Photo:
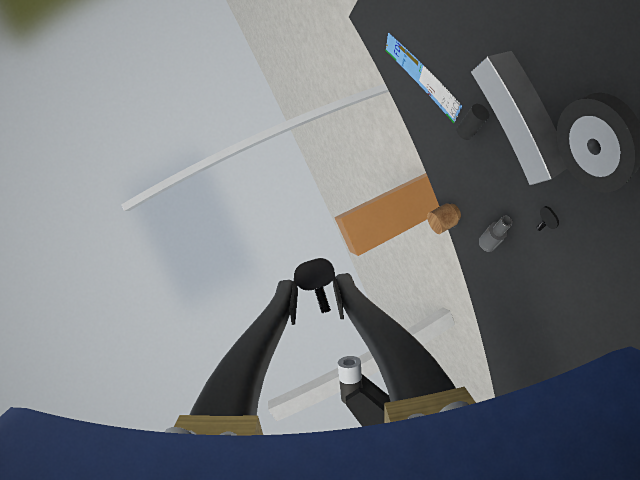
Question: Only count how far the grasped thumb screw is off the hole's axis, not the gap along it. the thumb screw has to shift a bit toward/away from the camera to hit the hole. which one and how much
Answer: toward, 4.1 mm
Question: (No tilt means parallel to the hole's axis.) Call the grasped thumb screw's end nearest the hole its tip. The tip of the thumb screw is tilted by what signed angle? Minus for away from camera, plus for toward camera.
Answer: +10°
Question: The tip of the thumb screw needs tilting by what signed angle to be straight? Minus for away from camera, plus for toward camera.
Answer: -10°
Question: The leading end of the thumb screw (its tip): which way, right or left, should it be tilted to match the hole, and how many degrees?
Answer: Left, 11°
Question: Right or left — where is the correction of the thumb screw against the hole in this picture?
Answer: Right
